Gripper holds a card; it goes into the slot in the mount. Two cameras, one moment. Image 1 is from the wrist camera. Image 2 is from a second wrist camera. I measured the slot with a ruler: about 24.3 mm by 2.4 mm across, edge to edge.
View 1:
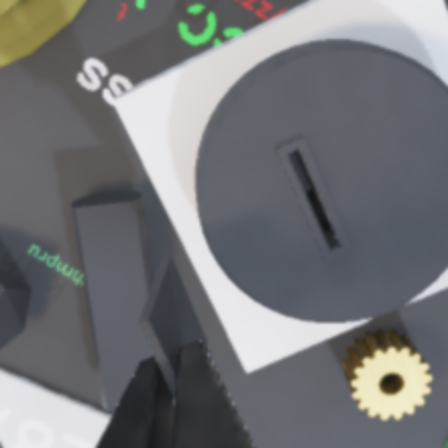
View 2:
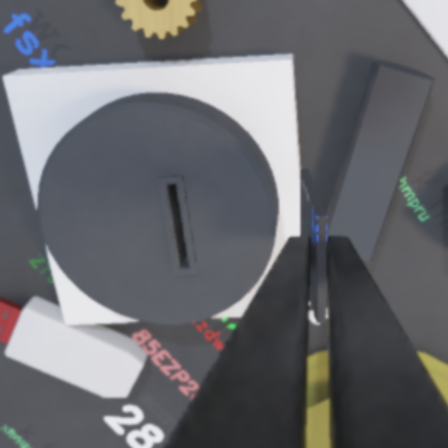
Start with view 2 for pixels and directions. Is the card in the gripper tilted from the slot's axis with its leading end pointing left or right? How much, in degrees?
Left, 7°
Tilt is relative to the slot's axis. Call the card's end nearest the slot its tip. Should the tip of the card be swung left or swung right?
It should be swung right.
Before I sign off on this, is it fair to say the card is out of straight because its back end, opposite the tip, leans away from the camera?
No
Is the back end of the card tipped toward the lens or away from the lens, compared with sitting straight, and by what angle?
Toward the lens, 3°
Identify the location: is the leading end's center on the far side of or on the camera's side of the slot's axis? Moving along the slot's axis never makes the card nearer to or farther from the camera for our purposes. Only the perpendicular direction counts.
Camera's side
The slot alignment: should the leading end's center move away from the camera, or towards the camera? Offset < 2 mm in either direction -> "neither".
Away
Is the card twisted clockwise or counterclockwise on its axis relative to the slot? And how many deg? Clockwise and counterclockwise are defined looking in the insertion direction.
Clockwise, 4°
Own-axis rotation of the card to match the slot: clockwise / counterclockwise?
Counterclockwise
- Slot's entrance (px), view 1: (314, 200)
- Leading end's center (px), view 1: (187, 304)
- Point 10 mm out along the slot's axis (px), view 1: (322, 212)
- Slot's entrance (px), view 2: (177, 227)
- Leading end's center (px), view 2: (303, 215)
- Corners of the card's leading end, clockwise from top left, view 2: (299, 168), (308, 168), (308, 259), (299, 259)
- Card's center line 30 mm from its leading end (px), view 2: (320, 267)
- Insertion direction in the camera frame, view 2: [0.00, -0.43, 0.90]
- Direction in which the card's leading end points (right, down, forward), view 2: [-0.13, -0.42, 0.90]
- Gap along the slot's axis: 11 mm
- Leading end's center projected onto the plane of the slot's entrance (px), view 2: (304, 199)
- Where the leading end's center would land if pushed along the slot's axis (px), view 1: (186, 287)
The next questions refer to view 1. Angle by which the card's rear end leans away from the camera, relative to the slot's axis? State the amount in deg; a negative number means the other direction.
1
